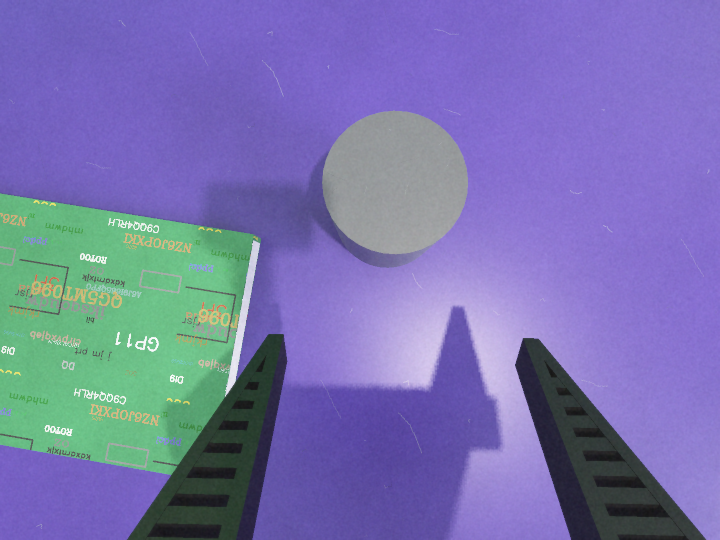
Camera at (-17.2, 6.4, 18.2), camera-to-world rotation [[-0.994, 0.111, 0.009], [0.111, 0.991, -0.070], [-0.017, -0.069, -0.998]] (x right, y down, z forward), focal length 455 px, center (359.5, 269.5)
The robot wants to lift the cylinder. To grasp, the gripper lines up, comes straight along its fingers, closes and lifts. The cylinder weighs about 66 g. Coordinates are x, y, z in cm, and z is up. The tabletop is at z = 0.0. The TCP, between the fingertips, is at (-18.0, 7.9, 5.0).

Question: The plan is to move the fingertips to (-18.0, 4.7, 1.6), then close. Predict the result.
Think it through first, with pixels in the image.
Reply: Open fingertips: (293, 250) and (476, 253)
Their height above the table: 1.6 cm
Way in: clear.
The fingers overlap it by 1.3 cm from their tips.
They meet a corner or a slope.
That's too steep for friction to hold.
Answer: It slips out as the fingers close.

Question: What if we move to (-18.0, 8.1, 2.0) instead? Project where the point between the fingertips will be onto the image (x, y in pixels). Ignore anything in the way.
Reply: (396, 346)

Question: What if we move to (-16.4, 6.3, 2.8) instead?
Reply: (344, 302)
